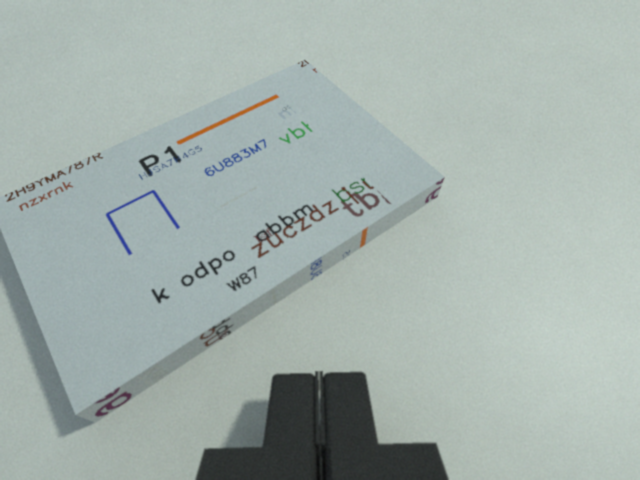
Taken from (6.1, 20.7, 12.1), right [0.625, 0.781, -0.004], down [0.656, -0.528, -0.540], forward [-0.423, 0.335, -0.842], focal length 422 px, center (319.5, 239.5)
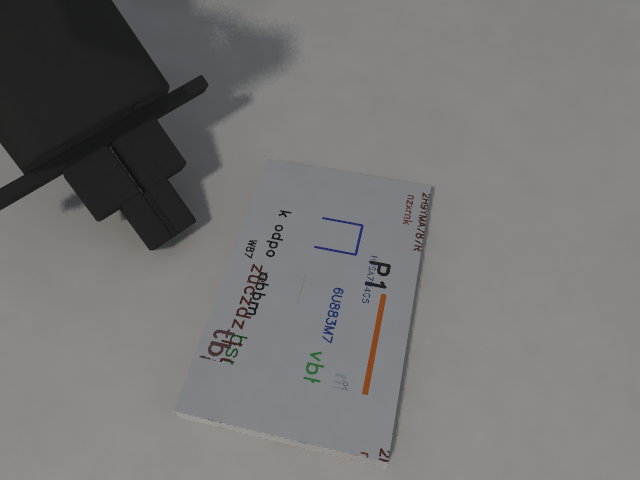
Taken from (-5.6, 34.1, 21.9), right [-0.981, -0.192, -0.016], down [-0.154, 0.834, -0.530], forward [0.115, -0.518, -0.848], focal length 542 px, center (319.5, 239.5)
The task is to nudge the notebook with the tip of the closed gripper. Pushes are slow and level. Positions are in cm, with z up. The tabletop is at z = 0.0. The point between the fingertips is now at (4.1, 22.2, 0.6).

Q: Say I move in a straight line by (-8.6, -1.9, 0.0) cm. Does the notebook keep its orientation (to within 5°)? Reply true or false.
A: false
